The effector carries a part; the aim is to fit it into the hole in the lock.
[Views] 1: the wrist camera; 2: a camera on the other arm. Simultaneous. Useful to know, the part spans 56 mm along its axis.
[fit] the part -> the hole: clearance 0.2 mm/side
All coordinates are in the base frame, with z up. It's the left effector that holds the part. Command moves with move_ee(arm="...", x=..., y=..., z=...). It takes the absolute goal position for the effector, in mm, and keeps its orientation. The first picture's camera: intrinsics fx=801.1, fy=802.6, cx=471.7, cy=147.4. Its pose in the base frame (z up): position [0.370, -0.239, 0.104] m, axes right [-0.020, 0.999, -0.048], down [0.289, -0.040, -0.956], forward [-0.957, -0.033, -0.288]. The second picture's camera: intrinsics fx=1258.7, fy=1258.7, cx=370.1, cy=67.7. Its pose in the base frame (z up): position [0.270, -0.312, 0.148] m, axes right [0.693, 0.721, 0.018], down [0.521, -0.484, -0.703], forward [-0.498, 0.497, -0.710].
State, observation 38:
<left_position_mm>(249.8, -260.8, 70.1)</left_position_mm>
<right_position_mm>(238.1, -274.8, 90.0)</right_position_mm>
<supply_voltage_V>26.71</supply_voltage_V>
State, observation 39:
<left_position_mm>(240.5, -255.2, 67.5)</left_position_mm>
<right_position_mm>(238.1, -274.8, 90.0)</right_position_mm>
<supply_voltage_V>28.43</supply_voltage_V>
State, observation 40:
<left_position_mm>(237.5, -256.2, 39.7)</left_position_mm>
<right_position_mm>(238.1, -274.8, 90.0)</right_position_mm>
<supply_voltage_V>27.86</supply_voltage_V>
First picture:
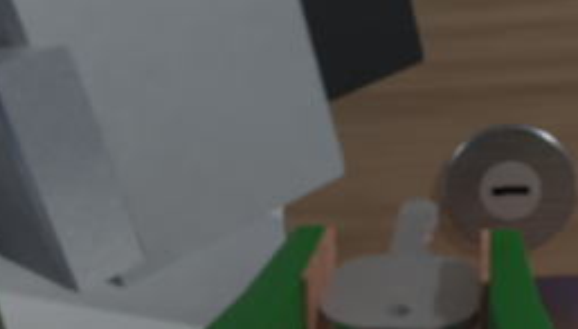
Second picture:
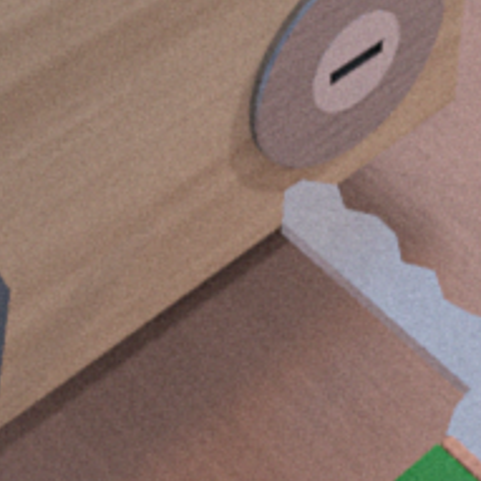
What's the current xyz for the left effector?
(237.5, -256.2, 39.7)

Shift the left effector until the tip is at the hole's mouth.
move_ee(arm="left", x=226.5, y=-236.3, z=37.9)

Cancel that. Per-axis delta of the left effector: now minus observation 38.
(-12.3, 4.6, -30.4)
